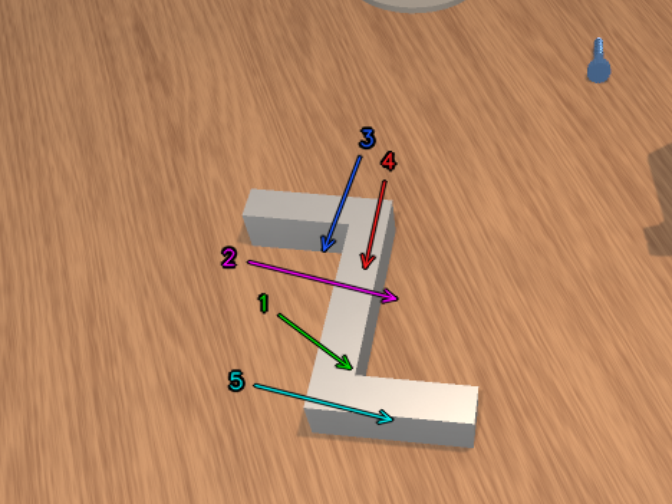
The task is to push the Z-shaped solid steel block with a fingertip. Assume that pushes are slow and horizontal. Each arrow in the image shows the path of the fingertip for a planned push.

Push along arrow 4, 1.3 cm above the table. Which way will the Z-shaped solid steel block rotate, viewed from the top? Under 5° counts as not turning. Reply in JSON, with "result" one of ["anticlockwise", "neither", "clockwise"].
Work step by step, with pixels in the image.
The push goes from (384, 181) to (365, 267).
In the image, it goes mostly down.
The center of mass is at (354, 309).
The push's line passes through the center of mass.
Pushing down, through the center of mass, slides it with almost no turn.
Answer: {"result": "neither"}
